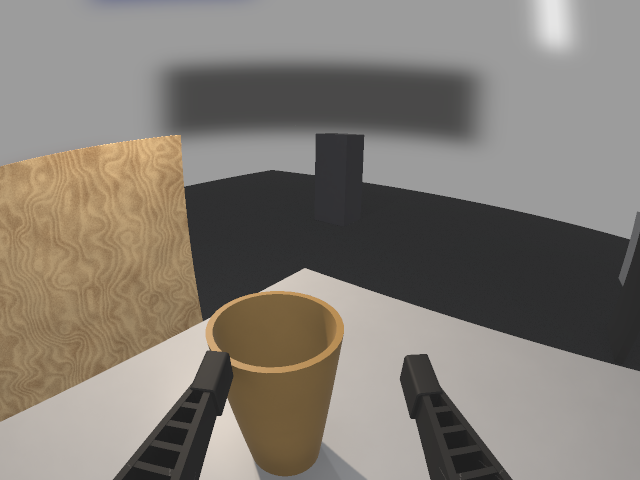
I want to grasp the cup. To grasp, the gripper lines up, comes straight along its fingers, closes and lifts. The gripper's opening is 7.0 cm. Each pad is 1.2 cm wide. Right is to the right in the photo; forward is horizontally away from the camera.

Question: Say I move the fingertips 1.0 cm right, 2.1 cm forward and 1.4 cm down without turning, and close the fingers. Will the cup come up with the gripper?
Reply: No.

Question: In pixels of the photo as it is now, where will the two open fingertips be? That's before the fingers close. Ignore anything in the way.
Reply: (264, 358) and (407, 358)

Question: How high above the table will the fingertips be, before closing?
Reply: 9.5 cm
